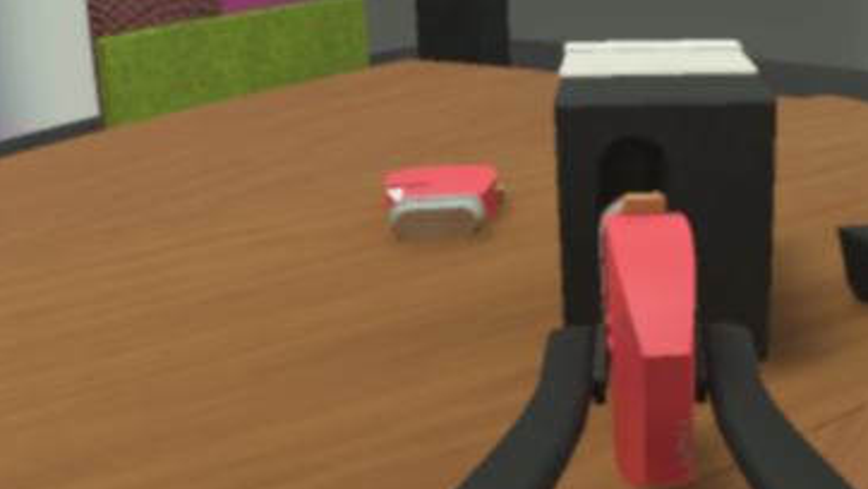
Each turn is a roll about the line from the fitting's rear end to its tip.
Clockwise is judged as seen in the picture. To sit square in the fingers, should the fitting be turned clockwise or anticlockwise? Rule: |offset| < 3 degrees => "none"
none
